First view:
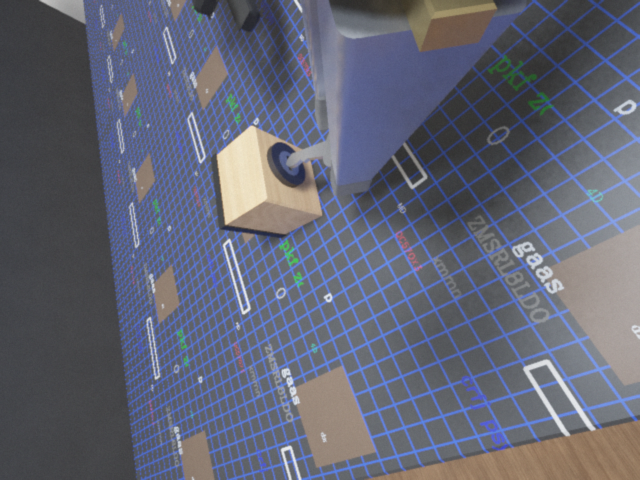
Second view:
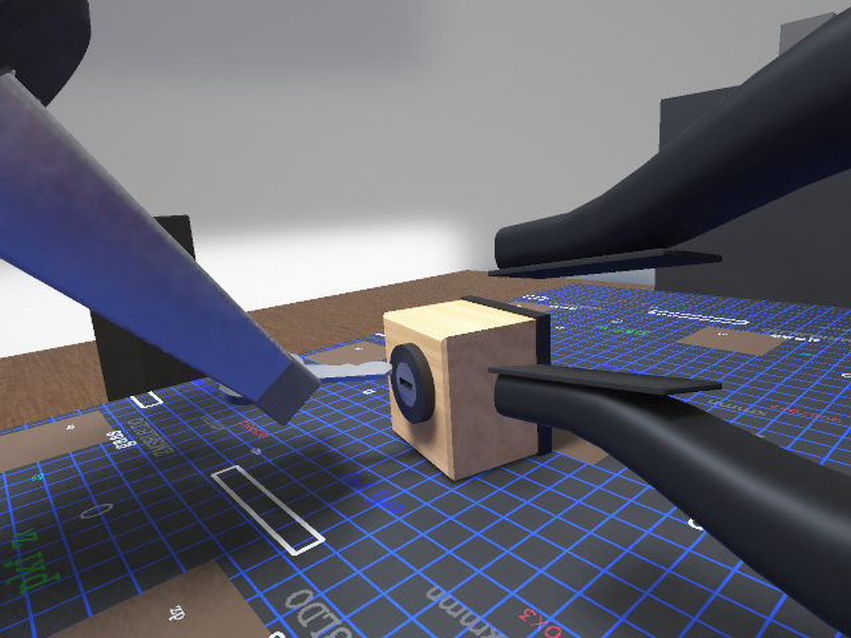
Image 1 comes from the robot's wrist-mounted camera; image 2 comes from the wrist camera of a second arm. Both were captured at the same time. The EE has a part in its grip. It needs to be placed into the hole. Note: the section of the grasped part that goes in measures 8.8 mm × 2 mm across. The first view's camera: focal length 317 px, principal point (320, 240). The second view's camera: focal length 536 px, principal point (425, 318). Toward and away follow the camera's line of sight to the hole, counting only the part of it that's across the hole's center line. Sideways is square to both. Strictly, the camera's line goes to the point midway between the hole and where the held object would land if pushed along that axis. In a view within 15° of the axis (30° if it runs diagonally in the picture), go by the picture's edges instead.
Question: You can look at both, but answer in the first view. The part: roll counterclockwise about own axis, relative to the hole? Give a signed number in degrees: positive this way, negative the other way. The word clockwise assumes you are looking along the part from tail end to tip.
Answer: -15
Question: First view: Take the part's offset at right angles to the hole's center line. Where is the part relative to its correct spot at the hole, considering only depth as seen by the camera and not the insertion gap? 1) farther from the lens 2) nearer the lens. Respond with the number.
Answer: 2
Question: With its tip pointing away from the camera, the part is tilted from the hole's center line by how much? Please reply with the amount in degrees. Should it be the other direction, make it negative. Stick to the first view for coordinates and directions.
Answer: 12
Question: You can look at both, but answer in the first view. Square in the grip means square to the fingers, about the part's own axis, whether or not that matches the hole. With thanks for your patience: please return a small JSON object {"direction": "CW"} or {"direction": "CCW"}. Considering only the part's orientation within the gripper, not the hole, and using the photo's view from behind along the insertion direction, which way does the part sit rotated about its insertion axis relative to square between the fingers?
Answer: {"direction": "CW"}
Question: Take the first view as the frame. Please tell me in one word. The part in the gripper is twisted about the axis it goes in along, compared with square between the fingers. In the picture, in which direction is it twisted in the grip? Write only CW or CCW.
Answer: CW
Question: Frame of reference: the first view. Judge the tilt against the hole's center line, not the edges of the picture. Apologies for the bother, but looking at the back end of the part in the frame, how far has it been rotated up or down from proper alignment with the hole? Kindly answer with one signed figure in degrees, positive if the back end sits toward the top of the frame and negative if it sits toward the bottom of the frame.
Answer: -10°
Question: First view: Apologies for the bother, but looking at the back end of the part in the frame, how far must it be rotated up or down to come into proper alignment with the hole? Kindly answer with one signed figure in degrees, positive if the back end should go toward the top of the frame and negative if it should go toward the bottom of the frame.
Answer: +10°
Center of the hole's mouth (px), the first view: (289, 163)
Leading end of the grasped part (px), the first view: (287, 163)
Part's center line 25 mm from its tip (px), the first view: (322, 150)
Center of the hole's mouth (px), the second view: (406, 384)
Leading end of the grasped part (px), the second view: (391, 368)
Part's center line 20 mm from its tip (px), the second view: (330, 372)
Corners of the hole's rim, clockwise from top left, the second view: (399, 376), (412, 384), (412, 392), (400, 384)
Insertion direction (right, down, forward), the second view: [0.88, -0.16, 0.44]
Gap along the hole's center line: 3.3 mm
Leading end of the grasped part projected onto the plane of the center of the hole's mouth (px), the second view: (400, 366)
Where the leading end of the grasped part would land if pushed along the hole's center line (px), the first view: (283, 165)
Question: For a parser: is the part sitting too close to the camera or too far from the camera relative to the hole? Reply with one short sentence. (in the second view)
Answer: It is too far from the camera.
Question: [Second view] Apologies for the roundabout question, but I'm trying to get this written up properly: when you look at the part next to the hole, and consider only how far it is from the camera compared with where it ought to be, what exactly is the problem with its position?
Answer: It's too far from the camera
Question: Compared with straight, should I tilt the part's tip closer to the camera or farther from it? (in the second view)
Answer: Farther from the camera.
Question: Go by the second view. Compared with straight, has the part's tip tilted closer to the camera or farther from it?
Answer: Closer to the camera.
